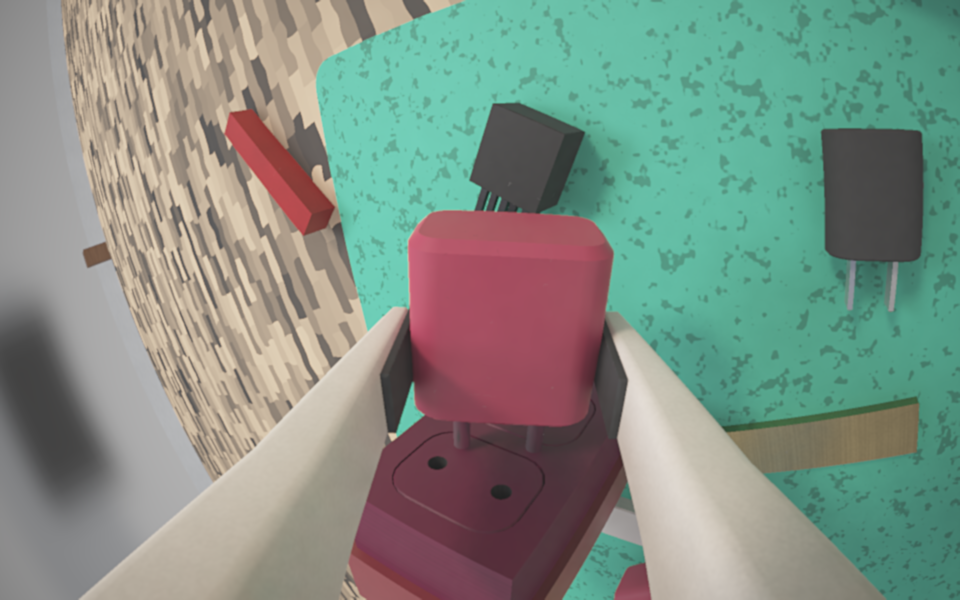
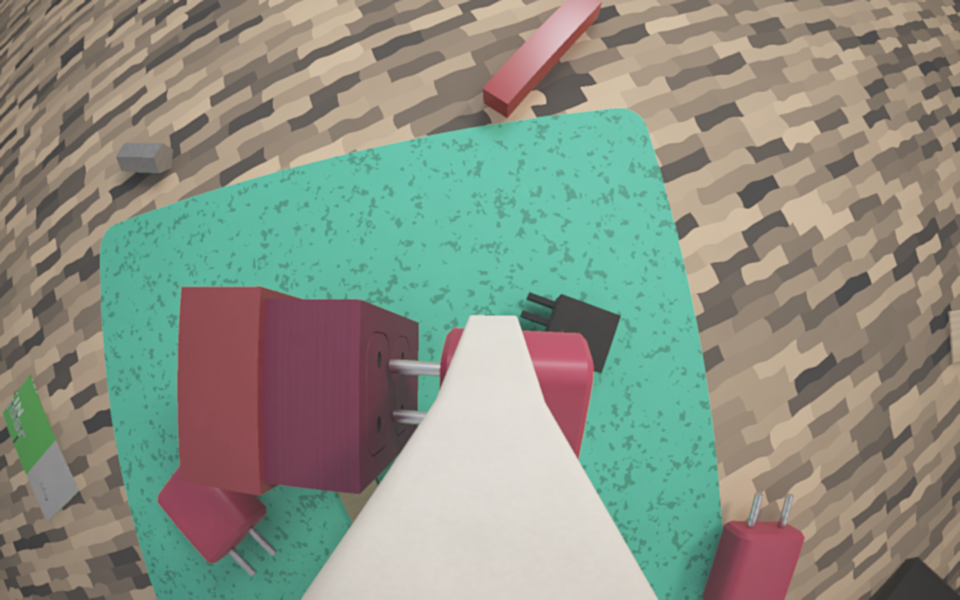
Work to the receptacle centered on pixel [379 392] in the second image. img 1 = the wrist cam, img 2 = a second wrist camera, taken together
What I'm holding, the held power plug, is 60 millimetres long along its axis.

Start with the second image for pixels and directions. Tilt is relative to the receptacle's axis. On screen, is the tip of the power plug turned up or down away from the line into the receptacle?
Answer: up

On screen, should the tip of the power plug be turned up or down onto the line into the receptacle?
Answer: down

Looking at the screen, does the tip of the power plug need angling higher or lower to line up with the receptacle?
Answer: Lower

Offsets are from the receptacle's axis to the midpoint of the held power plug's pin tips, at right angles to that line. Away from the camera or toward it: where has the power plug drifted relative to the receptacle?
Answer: Away from it

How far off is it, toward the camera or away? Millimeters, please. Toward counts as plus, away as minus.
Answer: -13 mm

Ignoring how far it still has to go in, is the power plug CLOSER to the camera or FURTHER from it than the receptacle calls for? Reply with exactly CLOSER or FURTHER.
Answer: FURTHER
